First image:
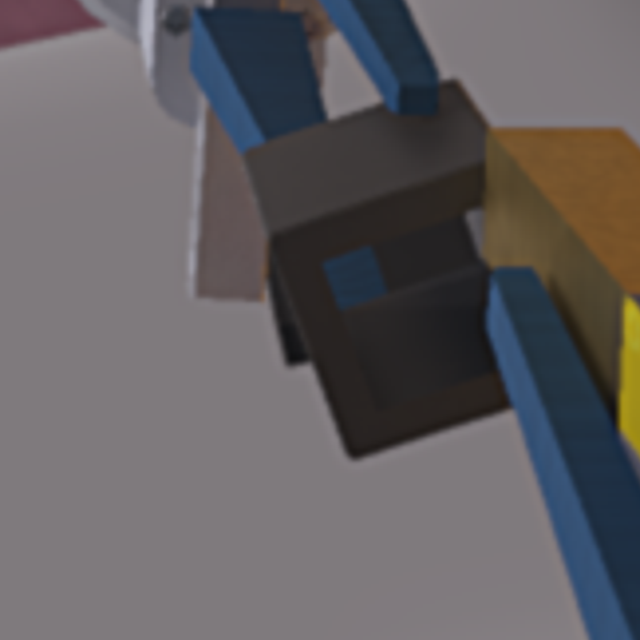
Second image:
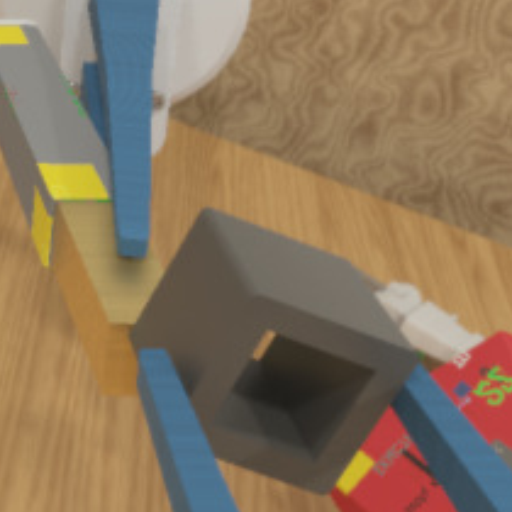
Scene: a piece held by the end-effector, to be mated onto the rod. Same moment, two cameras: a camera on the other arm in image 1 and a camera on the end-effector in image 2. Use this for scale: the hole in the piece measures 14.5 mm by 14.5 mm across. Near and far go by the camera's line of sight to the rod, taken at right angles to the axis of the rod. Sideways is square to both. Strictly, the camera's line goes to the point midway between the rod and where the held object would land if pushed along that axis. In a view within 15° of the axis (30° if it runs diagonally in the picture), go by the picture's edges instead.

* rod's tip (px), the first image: (551, 191)
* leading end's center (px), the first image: (429, 310)
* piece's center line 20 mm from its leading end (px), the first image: (387, 221)
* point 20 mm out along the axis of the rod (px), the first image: (486, 115)
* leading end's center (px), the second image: (237, 300)
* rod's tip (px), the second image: (147, 360)
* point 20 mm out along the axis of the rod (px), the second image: (190, 454)
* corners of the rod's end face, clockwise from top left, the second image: (109, 323), (193, 324), (184, 396), (102, 395)
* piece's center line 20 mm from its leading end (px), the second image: (290, 395)
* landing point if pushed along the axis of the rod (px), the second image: (236, 297)
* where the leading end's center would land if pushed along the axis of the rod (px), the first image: (431, 313)
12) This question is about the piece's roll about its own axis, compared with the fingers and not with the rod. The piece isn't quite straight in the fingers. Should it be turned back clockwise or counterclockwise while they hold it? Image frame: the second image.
It should be turned back counterclockwise, 23 degrees.
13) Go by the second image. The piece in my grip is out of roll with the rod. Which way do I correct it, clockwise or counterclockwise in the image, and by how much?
Counterclockwise, by 21°.
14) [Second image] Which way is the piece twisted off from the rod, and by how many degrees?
Clockwise, 21°
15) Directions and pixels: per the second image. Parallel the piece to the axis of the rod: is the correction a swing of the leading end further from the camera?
yes
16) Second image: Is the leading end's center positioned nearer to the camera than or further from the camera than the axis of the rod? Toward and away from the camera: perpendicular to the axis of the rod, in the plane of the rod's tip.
nearer
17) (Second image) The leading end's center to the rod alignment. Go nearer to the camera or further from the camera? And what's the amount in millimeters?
further, 3 mm
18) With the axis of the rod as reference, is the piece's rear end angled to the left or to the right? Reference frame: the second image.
left
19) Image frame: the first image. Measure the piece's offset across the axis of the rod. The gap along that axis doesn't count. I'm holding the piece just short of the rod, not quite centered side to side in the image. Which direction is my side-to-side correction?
Rightward.
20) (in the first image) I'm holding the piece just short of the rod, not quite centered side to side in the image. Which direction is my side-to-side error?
Leftward.
